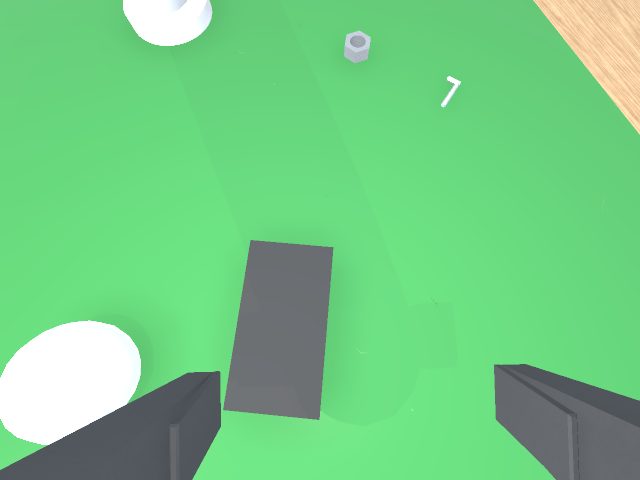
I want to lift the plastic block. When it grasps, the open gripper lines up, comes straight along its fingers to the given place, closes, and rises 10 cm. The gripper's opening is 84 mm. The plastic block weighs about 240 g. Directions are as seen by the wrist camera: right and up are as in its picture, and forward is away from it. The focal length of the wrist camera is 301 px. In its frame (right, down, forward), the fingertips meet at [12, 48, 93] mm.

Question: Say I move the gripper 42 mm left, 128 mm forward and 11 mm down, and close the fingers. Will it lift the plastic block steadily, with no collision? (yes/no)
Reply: yes
